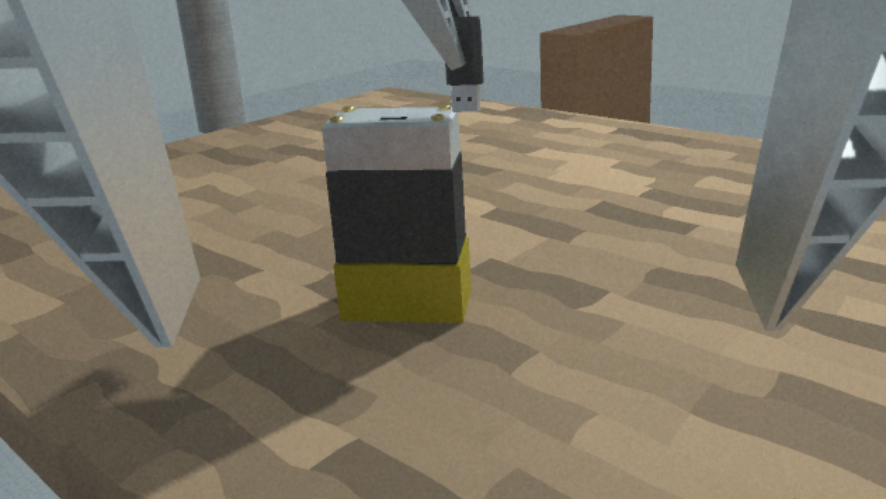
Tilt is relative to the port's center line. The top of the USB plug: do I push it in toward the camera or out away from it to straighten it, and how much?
In toward the camera, 8 degrees
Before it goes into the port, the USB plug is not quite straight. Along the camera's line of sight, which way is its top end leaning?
Away from the camera
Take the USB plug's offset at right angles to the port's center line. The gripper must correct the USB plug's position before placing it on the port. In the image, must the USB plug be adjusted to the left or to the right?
To the left
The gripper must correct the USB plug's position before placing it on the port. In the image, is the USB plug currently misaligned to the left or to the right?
To the right
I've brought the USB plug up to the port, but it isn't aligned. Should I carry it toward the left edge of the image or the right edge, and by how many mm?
The left edge, 32.7 mm
